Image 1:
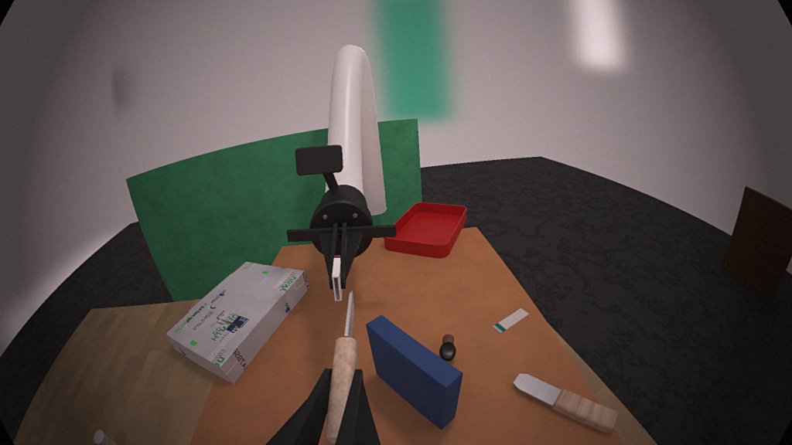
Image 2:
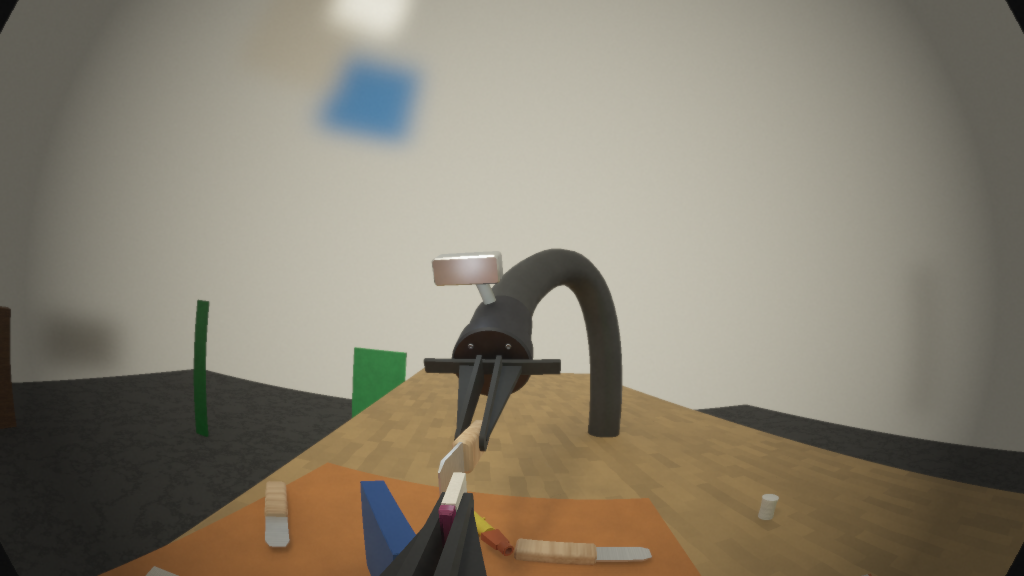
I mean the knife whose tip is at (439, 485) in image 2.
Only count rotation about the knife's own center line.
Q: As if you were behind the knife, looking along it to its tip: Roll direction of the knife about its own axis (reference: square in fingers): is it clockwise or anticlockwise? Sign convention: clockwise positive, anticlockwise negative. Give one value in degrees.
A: 1.8
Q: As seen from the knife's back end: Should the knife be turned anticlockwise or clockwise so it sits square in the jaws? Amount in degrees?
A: 1.8° anticlockwise
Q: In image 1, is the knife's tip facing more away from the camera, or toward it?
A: Away
